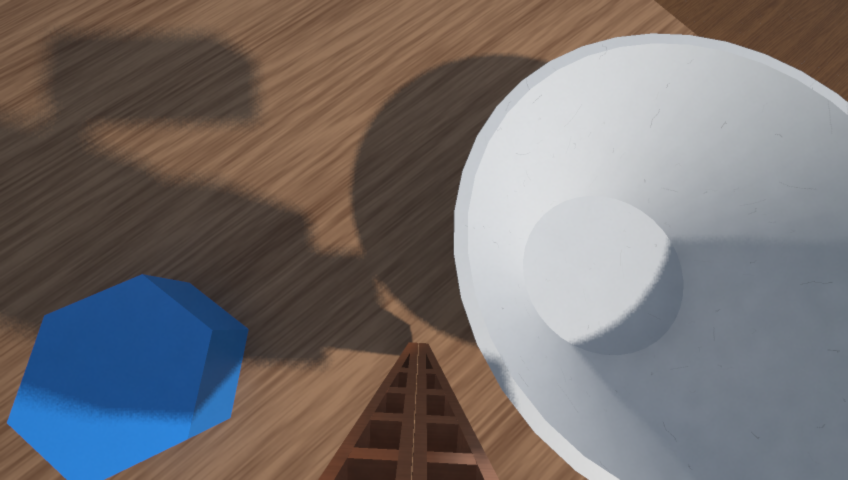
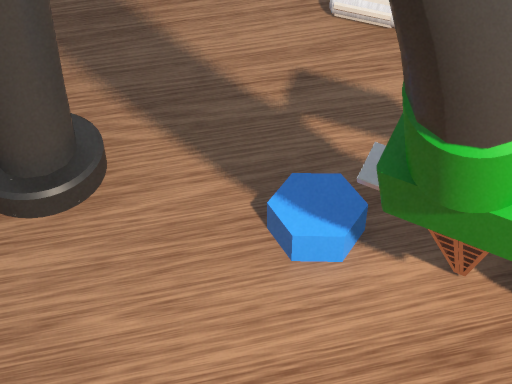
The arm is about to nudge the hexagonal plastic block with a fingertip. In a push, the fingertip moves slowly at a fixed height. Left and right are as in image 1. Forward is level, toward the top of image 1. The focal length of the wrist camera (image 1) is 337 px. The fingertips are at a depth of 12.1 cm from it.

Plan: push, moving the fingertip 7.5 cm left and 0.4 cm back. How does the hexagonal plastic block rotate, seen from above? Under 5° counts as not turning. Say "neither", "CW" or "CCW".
neither
